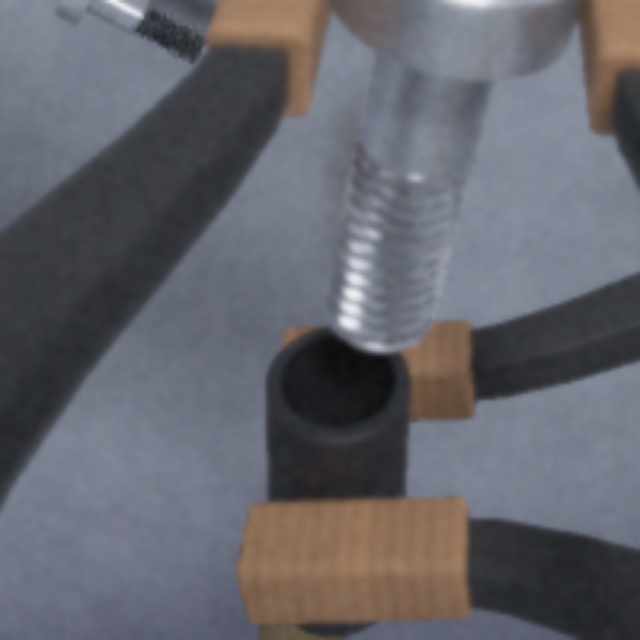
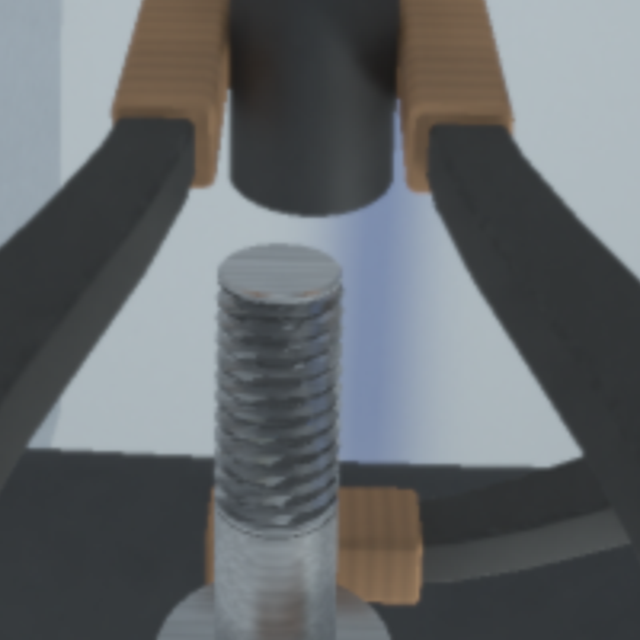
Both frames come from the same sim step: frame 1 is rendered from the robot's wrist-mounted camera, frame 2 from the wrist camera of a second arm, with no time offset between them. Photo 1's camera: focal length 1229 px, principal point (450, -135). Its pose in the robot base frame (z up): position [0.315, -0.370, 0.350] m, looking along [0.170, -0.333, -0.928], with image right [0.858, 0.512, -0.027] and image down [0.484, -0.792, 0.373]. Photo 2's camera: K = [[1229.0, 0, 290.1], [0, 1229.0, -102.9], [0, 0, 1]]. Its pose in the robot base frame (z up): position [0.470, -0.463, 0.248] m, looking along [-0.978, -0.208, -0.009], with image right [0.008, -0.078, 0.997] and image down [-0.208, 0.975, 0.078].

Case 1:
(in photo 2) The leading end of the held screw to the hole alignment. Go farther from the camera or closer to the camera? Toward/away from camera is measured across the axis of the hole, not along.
farther
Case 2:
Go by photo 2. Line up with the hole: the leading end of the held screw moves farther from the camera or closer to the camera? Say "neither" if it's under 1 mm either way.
farther
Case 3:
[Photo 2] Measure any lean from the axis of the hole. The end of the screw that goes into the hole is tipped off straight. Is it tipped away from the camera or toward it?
away
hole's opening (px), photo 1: (338, 378)
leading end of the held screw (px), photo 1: (377, 310)
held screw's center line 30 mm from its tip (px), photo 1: (432, 78)
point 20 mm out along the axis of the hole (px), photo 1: (340, 232)
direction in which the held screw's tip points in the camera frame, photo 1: [-0.20, 0.88, 0.42]
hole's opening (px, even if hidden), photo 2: (310, 176)
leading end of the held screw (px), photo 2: (280, 267)
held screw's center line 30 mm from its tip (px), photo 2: (275, 568)
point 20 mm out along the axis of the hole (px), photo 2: (307, 360)
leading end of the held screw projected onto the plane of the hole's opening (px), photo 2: (281, 196)
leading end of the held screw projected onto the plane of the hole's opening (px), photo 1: (376, 361)
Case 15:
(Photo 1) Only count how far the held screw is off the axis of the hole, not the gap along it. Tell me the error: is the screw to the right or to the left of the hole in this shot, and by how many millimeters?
To the right, 4.0 millimeters
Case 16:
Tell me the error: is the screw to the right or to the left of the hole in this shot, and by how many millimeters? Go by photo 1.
To the right, 4.0 millimeters
